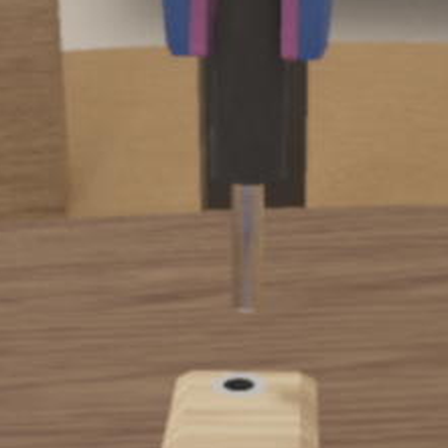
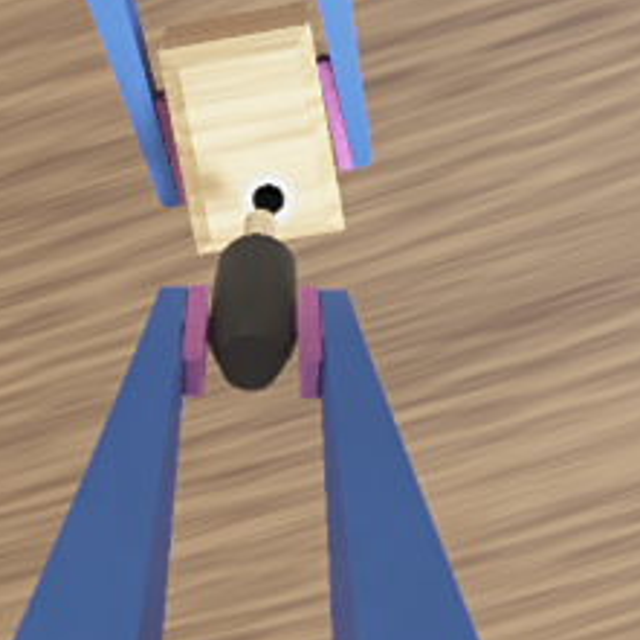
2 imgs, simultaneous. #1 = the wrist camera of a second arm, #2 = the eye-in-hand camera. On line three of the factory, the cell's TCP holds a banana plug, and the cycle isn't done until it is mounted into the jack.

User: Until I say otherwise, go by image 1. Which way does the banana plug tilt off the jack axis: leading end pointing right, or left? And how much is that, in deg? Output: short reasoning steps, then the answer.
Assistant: Leading end at (245, 307)
30 mm back along its center line: (249, 81)
If it were straight, that would be at (245, 81)
The difference has a component of 4.7 px right
At about 8.26 px/mm, that's 4.7 / 8.26 = 0.6 mm
Its tail end leans asin(0.6 / 30) = 1° that way, so its leading end points left
Answer: left, 1°
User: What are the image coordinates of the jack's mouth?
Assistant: (238, 385)
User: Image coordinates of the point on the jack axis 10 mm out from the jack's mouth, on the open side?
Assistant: (238, 317)
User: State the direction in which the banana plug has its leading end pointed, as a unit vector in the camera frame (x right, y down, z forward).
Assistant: [-0.01, 0.88, 0.47]
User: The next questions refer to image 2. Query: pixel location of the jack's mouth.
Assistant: (268, 199)
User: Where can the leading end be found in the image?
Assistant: (260, 223)
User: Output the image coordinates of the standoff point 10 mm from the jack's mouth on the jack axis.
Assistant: (268, 222)
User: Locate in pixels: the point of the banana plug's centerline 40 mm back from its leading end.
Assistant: (251, 345)
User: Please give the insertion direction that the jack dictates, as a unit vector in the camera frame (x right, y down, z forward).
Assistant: [0.03, -0.32, 0.95]
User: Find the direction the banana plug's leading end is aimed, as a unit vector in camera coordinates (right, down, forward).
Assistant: [0.05, -0.32, 0.95]
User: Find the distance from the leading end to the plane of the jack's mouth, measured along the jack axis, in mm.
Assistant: 11.7 mm
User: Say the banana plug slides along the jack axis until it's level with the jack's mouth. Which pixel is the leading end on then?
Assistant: (260, 196)
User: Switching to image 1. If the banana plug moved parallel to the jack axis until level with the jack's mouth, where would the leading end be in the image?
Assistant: (246, 387)
